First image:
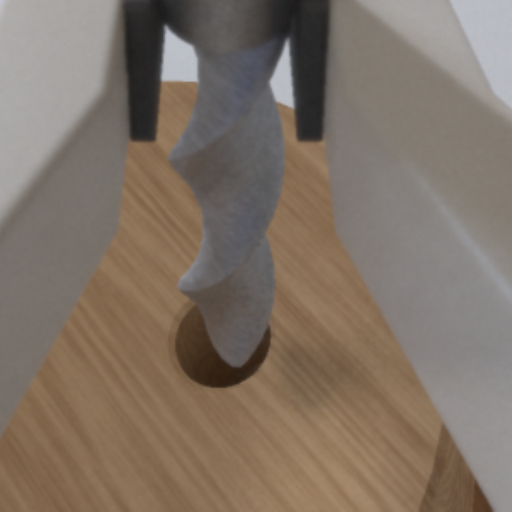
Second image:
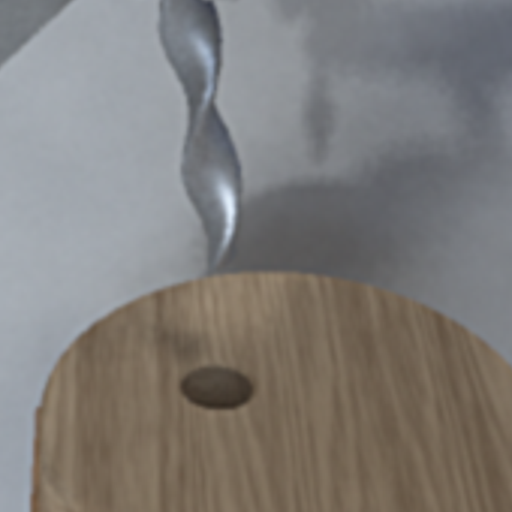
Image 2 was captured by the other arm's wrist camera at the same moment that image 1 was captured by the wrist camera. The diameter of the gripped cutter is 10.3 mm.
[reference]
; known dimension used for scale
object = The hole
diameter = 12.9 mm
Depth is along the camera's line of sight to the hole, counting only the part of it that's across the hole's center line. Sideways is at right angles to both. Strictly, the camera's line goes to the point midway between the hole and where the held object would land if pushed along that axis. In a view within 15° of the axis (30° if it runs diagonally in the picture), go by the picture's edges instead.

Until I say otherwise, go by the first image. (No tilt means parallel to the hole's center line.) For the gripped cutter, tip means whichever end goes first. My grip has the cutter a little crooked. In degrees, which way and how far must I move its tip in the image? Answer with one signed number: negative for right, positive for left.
-11°

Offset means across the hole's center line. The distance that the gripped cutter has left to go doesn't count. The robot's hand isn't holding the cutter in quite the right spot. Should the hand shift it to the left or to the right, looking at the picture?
It should shift it to the left.

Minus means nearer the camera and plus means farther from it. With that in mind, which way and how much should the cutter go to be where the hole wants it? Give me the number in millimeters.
+9.3 mm

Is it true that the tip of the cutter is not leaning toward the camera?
Yes

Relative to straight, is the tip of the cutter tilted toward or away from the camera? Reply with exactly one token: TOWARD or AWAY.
AWAY

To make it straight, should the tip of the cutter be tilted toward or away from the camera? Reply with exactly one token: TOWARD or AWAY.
TOWARD
